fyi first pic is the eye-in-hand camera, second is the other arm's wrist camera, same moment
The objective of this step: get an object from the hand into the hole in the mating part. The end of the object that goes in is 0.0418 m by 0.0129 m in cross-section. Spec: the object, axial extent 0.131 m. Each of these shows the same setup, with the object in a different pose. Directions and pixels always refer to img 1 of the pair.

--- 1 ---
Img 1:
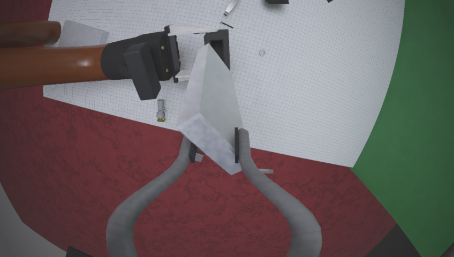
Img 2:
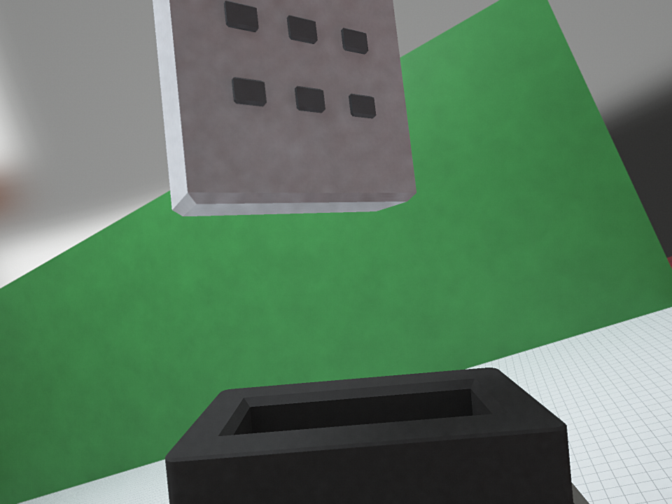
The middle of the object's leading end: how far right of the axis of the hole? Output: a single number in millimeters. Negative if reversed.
-1.7
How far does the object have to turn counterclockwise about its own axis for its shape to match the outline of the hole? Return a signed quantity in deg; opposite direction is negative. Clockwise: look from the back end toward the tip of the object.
-32
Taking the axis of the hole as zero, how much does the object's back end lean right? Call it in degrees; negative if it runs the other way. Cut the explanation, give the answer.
3
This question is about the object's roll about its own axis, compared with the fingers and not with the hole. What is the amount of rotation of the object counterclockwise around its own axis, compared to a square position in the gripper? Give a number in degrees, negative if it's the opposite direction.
32
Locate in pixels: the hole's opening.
[217, 57]
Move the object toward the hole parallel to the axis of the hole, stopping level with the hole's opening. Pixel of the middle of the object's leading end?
[217, 51]

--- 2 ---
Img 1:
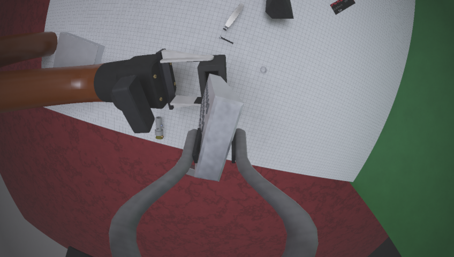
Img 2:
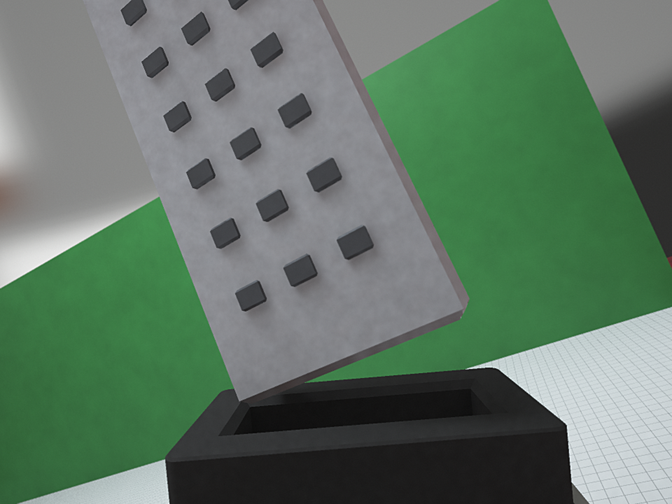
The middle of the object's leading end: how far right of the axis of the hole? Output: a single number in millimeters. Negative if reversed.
-2.2
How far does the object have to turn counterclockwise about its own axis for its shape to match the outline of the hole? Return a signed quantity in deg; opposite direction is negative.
19
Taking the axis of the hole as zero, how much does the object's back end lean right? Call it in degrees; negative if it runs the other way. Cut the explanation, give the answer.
4
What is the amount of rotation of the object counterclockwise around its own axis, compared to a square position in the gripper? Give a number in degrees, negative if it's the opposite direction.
-18
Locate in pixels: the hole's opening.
[212, 88]
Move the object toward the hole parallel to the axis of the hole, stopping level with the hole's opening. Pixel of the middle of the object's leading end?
[210, 88]

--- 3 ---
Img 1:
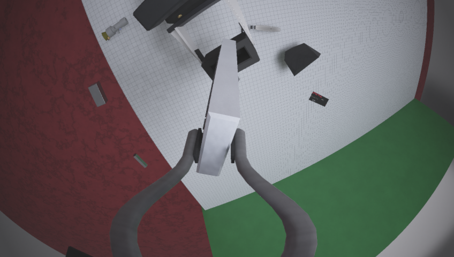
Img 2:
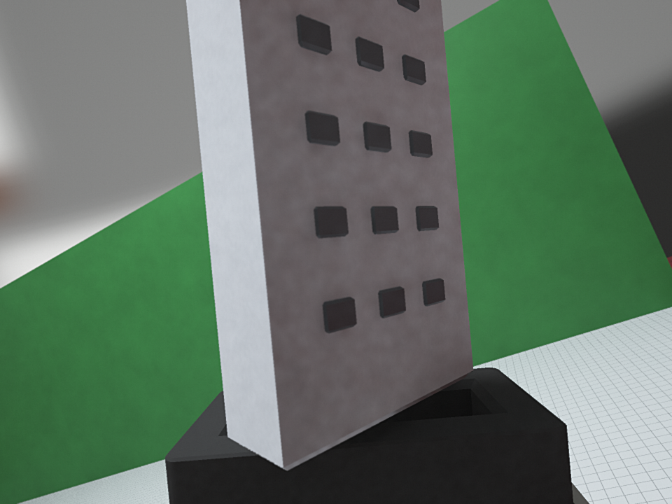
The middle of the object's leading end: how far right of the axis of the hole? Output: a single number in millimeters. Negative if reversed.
-6.2
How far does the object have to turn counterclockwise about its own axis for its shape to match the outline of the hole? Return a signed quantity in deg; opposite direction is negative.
-44
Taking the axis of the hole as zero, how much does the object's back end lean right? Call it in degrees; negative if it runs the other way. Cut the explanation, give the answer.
0
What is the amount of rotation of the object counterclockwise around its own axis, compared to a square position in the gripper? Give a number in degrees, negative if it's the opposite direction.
-16
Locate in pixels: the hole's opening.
[230, 62]
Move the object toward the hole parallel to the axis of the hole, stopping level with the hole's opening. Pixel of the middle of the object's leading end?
[224, 56]

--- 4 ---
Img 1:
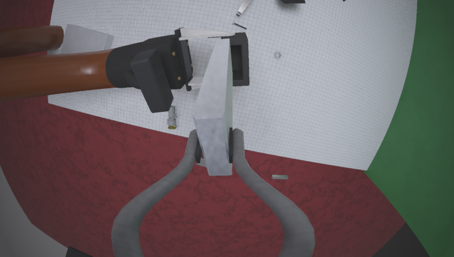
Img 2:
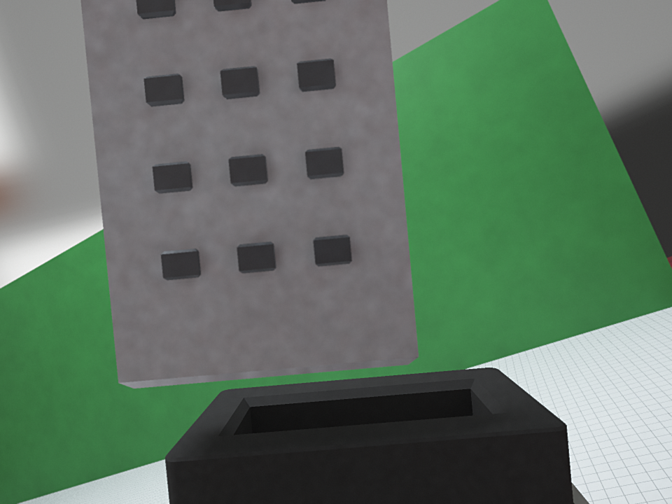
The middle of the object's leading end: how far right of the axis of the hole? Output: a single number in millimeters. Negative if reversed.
-11.8
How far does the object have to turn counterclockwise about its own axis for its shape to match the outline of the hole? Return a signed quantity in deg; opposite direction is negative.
0
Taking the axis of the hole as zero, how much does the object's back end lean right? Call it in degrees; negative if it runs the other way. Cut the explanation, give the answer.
0
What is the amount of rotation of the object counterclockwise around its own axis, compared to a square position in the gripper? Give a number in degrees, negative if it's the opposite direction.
3
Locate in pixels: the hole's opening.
[235, 63]
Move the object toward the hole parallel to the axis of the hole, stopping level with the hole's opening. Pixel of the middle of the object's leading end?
[225, 54]

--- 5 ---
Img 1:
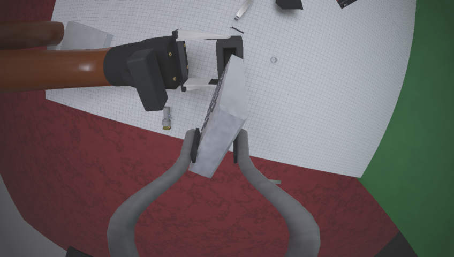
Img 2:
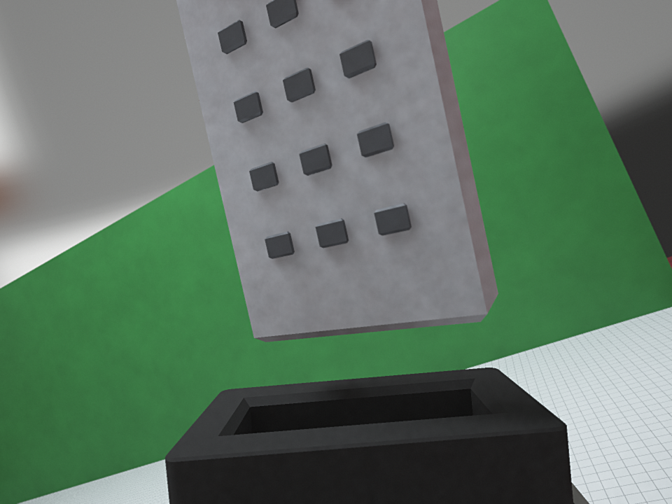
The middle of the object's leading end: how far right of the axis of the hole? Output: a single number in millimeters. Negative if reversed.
-0.7
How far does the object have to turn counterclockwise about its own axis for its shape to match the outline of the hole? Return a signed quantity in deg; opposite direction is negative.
27
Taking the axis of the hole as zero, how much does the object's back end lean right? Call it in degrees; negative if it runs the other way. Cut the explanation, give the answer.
-2
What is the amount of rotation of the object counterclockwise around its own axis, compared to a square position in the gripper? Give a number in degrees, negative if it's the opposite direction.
-27
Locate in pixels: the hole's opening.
[230, 66]
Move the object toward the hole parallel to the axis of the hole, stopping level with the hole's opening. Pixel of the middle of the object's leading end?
[229, 68]

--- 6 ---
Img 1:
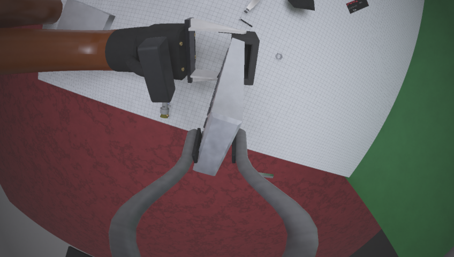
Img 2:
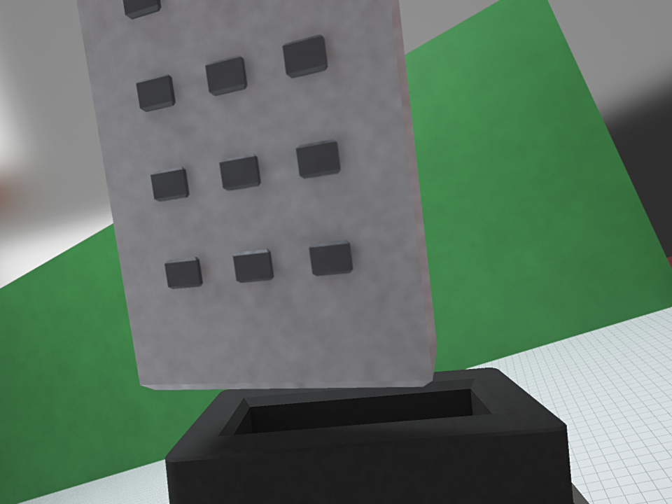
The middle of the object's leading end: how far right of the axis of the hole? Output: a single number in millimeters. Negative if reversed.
-12.0
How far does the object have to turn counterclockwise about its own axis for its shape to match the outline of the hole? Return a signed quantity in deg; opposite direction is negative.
15
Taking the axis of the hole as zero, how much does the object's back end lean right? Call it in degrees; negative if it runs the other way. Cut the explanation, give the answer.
-3
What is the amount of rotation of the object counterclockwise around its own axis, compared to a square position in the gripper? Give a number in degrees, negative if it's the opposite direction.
-20
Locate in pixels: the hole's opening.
[243, 62]
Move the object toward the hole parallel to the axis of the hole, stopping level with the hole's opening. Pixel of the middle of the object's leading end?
[232, 53]
